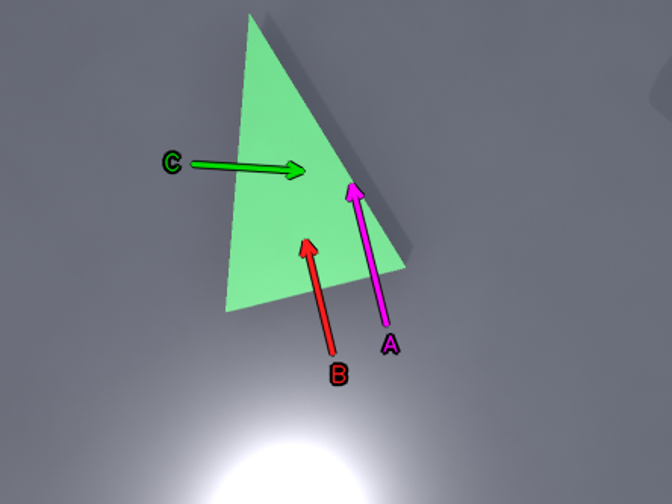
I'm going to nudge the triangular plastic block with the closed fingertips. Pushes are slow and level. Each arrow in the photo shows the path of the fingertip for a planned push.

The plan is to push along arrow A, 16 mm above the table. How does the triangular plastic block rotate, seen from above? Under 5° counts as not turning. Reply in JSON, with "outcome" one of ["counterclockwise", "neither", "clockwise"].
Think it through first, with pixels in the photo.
The push goes from (386, 324) to (352, 185).
In the photo, it goes mostly up.
The center of mass is at (297, 199).
The push's line passes right of the center of mass.
Pushing up, right of the center of mass, turns it counterclockwise.
Answer: {"outcome": "counterclockwise"}
